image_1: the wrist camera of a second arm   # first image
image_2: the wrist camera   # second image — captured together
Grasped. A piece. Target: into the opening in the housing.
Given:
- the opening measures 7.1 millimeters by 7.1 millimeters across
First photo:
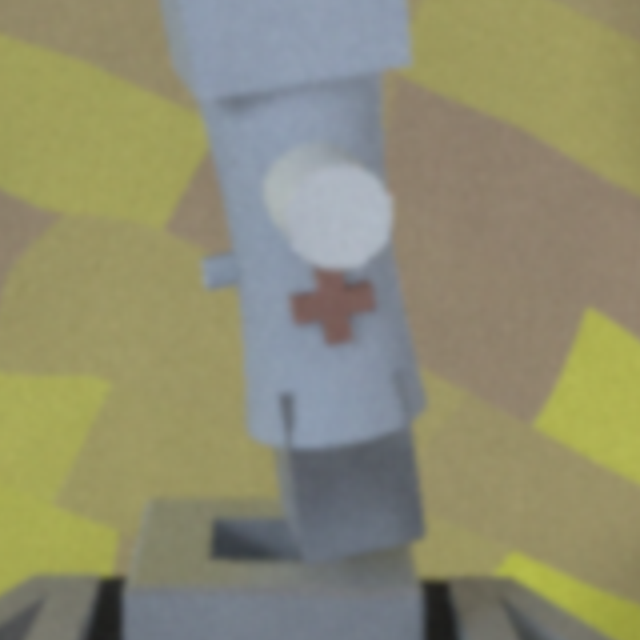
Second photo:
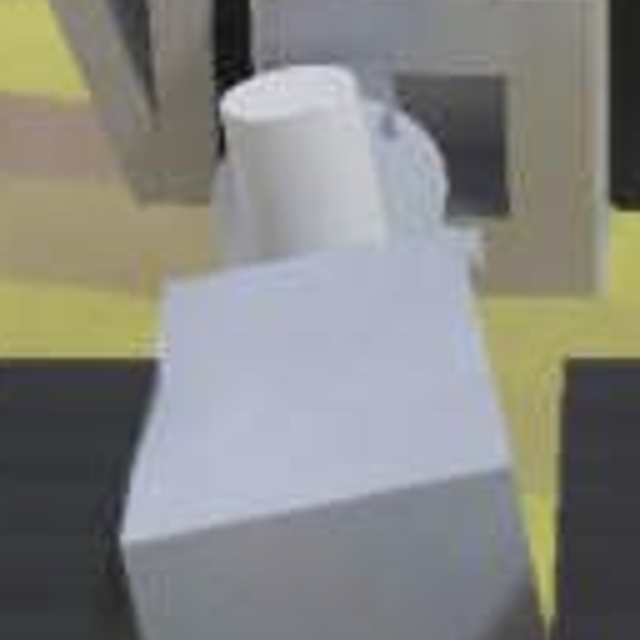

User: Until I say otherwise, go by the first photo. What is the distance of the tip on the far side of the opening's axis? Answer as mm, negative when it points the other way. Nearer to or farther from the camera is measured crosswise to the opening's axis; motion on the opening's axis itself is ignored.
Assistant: -0.7
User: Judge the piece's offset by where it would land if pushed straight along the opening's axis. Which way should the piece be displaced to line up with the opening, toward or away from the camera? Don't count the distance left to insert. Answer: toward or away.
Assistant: away
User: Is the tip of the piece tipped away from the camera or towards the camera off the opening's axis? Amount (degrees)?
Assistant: 6° away
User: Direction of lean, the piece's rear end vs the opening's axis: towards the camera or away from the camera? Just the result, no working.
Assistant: towards
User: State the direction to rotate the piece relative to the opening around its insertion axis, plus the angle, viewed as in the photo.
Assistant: clockwise, 10°
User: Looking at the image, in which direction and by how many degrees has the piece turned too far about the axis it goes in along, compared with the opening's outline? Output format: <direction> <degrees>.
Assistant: counterclockwise 10
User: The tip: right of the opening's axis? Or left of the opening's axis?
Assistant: right
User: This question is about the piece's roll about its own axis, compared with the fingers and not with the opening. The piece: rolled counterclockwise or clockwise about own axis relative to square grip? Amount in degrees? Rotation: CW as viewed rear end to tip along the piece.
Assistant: 10° counterclockwise
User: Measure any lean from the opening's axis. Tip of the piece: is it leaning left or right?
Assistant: Right.
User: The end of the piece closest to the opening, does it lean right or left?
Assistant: It leans right.
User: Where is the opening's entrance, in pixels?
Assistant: [274, 539]
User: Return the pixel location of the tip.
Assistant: [353, 528]
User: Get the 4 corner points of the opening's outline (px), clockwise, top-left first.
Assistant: [213, 518], [335, 519], [339, 561], [208, 560]
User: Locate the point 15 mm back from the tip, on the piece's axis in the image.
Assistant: [316, 272]
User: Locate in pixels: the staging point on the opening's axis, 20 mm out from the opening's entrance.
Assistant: [276, 186]
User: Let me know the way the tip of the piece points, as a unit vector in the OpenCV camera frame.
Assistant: [0.14, 0.96, 0.23]
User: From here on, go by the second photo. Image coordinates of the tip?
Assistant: [327, 137]
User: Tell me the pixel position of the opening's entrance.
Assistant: [428, 146]
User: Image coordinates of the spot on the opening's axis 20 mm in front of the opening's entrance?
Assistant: [377, 375]
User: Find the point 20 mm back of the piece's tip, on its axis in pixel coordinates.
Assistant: [336, 318]
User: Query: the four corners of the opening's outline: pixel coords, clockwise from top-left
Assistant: [347, 72], [506, 75], [509, 218], [352, 215]
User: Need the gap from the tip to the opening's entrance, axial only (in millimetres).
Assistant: 0.9
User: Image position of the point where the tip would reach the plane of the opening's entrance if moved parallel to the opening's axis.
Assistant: [329, 128]
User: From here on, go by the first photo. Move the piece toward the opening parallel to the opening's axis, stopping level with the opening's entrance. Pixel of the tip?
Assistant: [353, 544]
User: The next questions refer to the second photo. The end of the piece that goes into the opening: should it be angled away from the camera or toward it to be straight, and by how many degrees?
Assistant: Toward the camera, 8°
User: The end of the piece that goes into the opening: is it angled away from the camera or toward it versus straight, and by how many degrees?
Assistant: Away from the camera, 8°
